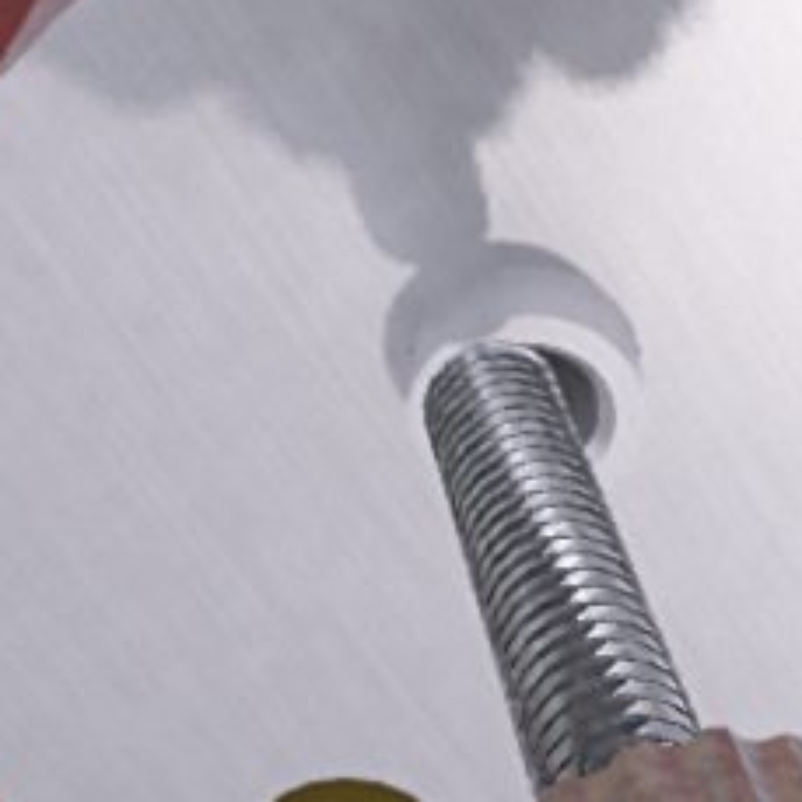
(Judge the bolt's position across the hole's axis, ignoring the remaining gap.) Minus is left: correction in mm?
2.8 mm
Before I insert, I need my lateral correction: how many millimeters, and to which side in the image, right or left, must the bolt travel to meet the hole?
2.8 mm, right
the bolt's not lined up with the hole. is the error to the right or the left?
to the left
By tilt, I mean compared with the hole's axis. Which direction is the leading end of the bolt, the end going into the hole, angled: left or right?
left
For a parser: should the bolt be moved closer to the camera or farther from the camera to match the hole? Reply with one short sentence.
It should be moved farther from the camera.
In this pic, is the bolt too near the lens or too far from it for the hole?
Too near
